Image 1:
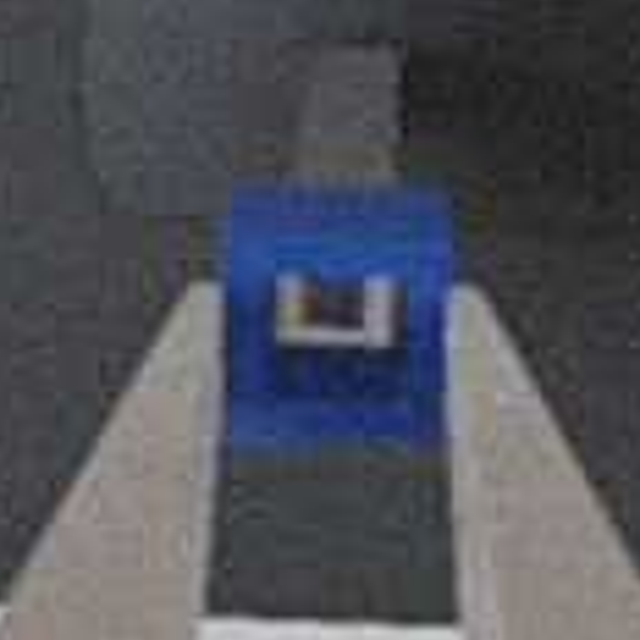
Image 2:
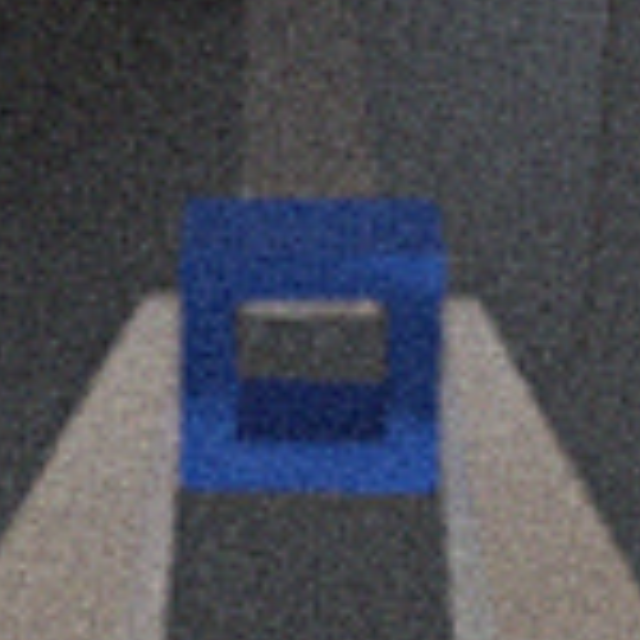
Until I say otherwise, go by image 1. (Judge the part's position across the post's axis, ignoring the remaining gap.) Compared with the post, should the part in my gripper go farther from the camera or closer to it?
It should go farther from the camera.
